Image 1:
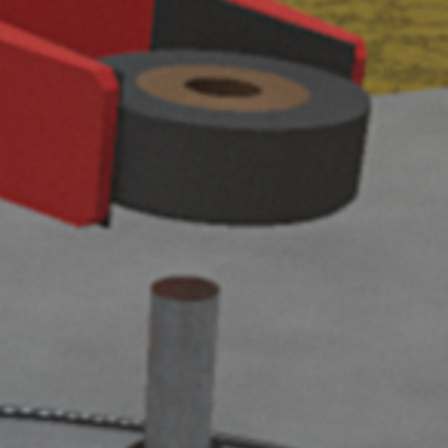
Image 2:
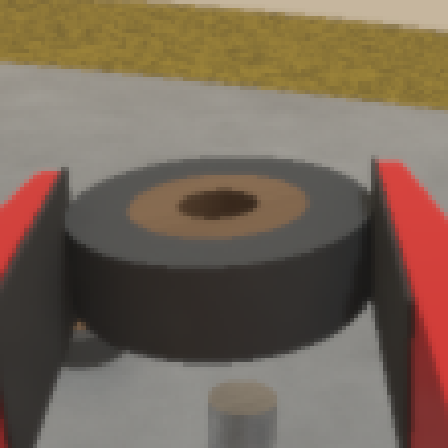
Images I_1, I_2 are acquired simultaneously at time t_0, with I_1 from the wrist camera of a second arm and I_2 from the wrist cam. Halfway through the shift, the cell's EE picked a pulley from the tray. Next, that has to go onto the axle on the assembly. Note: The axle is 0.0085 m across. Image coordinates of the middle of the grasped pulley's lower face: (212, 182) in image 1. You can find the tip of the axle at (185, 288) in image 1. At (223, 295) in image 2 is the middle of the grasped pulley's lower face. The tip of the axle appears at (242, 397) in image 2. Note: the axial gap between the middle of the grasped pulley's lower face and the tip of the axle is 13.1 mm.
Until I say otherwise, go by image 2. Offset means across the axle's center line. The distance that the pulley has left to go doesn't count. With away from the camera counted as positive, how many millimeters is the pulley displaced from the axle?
0.9 mm
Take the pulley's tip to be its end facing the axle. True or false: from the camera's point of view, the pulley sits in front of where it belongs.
False
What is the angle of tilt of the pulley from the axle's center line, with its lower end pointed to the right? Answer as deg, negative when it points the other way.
4
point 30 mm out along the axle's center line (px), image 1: (198, 40)
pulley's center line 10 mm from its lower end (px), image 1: (221, 98)
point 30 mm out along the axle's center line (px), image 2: (249, 158)
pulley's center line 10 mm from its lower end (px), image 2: (218, 214)
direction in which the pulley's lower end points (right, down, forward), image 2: [-0.01, 0.92, 0.40]
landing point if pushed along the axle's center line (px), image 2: (221, 393)
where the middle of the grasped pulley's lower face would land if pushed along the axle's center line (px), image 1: (205, 286)
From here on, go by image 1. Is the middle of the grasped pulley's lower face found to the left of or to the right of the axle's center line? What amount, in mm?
2.5 mm right
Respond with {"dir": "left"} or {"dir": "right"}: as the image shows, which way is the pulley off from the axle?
{"dir": "right"}
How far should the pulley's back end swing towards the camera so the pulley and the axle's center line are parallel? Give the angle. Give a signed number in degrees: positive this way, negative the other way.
3
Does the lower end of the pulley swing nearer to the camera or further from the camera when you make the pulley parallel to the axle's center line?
further
